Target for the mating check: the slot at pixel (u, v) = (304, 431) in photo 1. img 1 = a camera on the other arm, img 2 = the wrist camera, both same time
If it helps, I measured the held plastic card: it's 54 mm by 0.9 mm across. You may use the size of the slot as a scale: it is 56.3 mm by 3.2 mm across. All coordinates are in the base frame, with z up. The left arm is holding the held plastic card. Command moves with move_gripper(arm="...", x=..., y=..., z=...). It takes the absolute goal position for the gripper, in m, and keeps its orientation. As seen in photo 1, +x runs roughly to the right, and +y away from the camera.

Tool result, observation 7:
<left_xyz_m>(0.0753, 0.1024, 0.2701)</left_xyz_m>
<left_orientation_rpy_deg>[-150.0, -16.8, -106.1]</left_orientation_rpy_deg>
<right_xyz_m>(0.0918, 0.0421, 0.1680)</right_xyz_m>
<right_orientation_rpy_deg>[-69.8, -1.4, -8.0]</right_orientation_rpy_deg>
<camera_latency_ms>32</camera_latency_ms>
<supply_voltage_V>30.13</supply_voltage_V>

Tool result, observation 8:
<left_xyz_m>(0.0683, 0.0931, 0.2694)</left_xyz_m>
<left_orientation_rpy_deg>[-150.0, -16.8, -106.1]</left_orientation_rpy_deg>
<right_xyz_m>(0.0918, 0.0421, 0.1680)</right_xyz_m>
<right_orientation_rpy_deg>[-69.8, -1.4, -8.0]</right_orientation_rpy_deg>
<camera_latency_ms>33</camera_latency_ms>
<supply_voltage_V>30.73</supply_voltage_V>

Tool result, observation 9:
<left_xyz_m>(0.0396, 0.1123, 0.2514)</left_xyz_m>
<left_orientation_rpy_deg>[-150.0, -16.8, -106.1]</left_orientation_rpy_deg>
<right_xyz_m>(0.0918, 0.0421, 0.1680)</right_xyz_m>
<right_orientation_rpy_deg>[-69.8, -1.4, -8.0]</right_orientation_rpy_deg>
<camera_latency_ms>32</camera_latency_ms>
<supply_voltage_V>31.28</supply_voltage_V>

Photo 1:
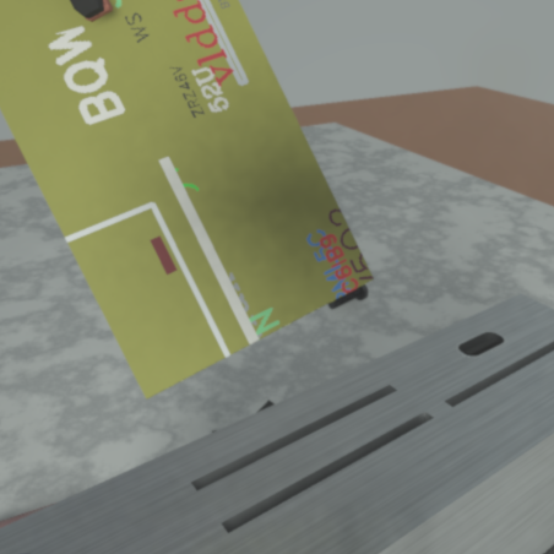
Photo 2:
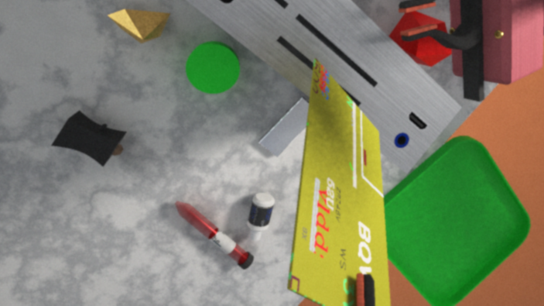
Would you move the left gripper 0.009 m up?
move_gripper(arm="left", x=0.0396, y=0.1123, z=0.2604)
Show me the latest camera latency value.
32 ms
